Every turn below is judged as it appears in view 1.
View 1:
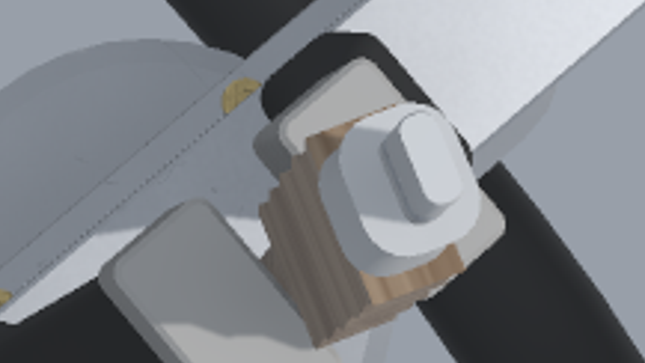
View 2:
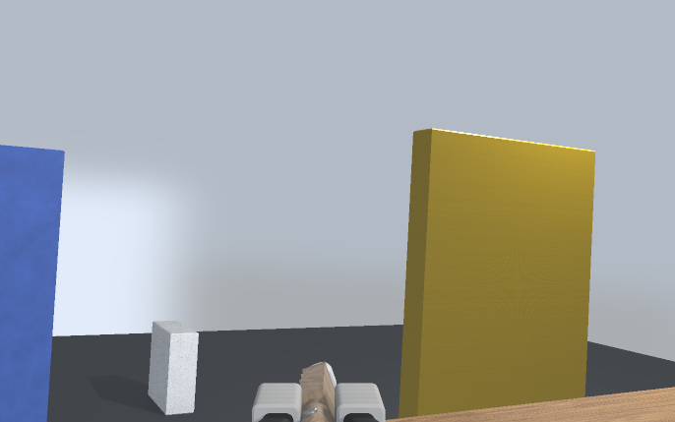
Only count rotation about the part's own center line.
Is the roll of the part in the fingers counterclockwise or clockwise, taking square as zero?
Clockwise

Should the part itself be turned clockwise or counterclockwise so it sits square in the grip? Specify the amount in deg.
Counterclockwise, 19 degrees
